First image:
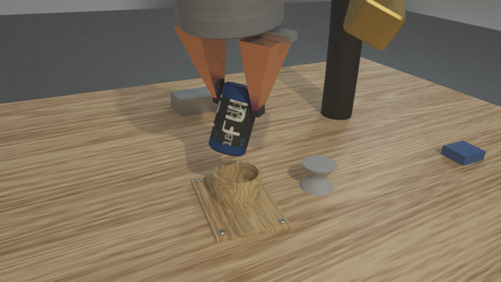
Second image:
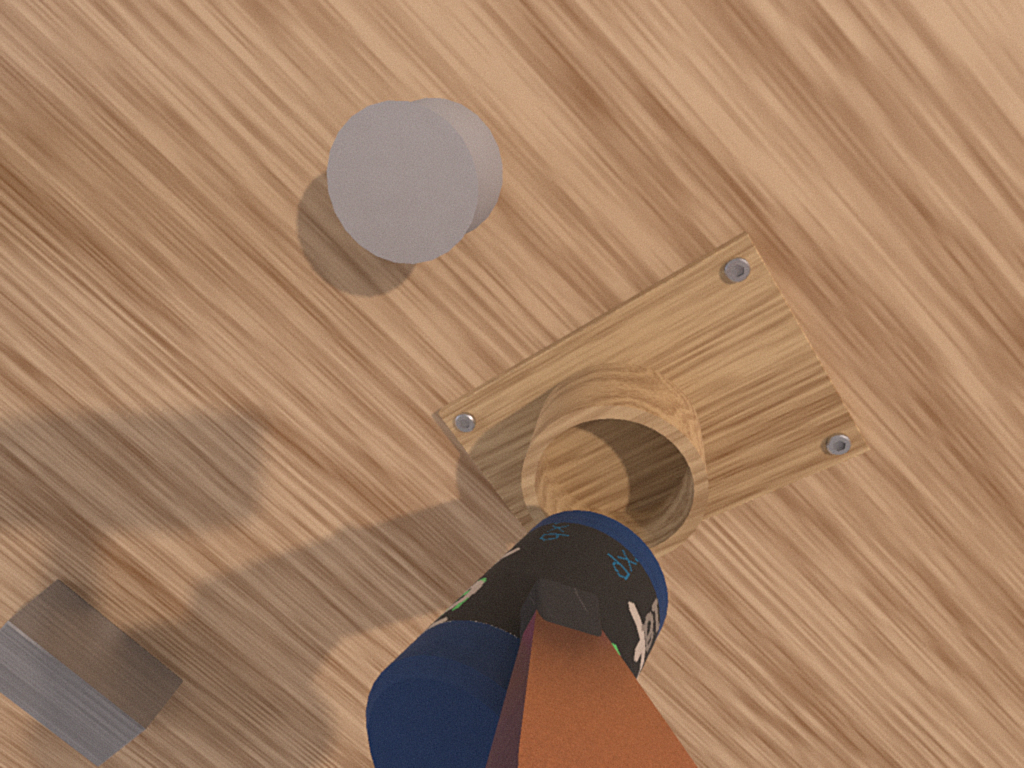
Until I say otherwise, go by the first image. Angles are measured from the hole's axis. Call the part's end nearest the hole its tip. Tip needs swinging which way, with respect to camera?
Away from the camera.
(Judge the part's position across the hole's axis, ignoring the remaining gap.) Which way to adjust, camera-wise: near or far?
Near.
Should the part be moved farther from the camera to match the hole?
No
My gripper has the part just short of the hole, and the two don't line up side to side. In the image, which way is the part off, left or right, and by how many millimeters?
Left, 10.2 mm
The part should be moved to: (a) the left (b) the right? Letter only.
b
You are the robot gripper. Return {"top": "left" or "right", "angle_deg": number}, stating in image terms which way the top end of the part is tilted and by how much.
{"top": "right", "angle_deg": 13}
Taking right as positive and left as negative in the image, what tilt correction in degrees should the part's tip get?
13°
